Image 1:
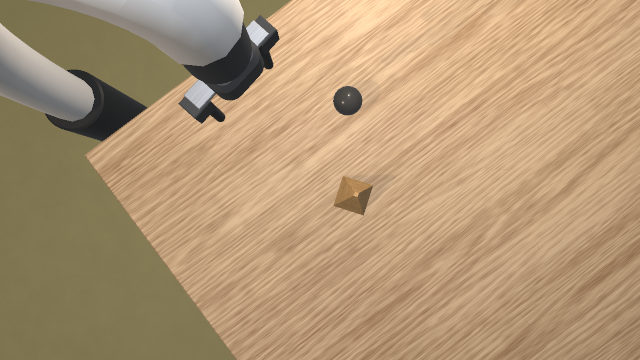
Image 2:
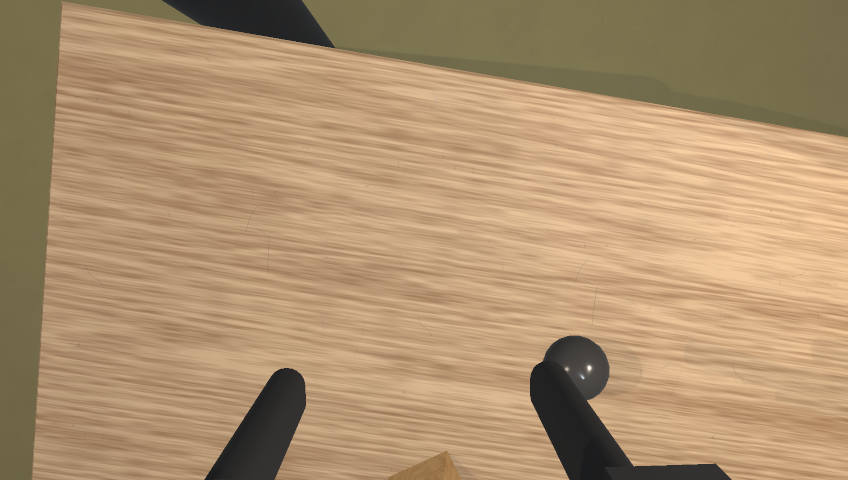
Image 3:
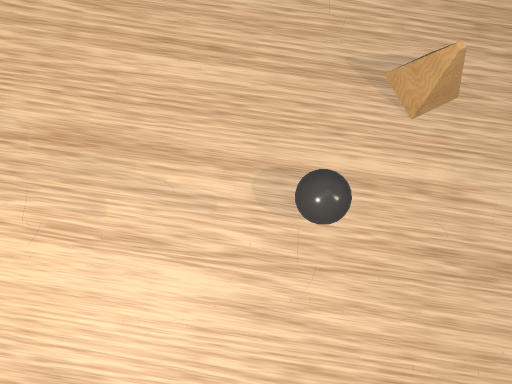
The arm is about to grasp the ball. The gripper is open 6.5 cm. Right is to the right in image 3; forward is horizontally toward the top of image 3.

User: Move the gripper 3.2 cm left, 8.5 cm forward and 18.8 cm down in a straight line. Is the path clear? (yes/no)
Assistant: yes
